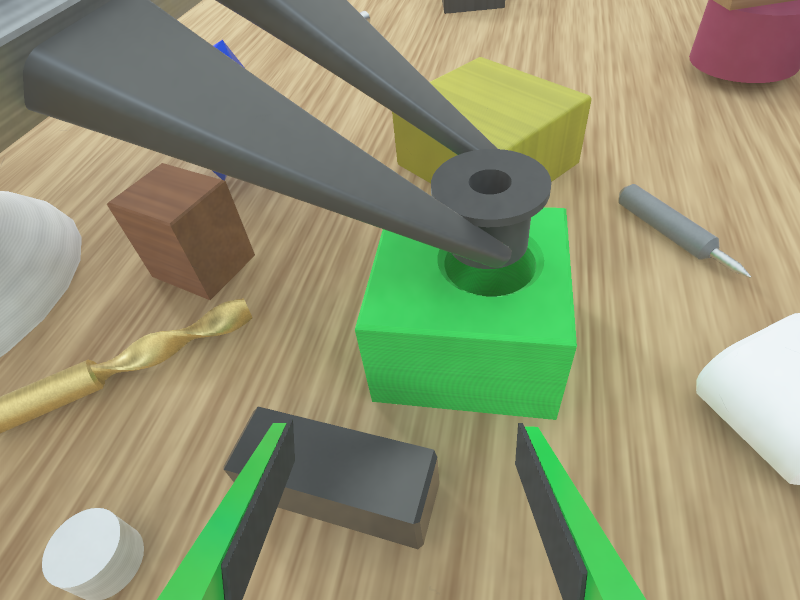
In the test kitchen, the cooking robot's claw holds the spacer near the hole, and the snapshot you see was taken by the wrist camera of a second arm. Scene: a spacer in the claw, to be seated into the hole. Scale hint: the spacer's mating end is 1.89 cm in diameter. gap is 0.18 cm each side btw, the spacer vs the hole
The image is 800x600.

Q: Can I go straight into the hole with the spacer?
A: Yes. It's lined up and straight, so push it straight in.
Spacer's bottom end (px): x=487, y=241
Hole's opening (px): x=490, y=258
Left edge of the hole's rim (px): x=444, y=256
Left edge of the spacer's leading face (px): x=448, y=240
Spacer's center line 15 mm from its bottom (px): x=489, y=189
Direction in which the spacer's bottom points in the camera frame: [0.09, 0.67, 0.74]
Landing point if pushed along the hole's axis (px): x=486, y=257
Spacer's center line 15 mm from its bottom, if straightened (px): x=490, y=189
